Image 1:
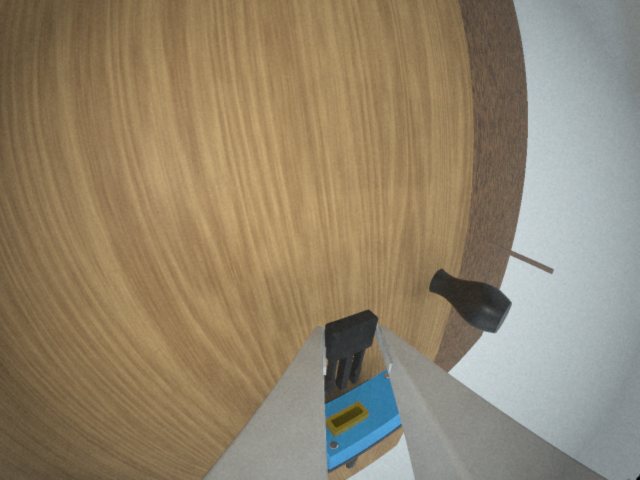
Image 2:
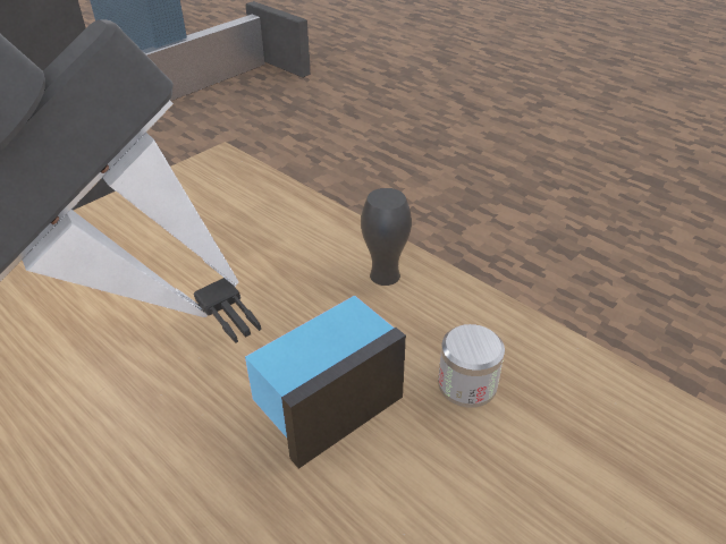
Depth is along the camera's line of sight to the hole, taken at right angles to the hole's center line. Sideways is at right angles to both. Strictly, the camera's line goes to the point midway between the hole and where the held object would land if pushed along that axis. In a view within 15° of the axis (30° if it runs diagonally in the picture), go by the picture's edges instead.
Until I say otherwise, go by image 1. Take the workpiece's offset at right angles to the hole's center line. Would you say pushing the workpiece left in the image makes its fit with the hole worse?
Yes
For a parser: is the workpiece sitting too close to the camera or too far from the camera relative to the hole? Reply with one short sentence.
It is too far from the camera.
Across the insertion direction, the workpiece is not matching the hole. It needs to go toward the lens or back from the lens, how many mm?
Toward the lens, 5 mm.
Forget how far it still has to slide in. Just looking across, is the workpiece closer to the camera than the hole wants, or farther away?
farther away
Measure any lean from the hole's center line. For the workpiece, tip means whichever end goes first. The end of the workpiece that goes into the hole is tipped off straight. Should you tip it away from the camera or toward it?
away
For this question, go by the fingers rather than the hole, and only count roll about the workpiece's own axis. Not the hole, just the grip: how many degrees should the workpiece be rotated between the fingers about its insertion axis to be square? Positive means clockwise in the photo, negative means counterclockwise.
27.7°
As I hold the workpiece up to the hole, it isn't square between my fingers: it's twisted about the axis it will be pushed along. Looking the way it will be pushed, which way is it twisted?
Counterclockwise
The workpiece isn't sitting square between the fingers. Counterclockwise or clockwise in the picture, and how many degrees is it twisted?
Counterclockwise, 27.7°
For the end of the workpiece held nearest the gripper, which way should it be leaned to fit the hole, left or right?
left
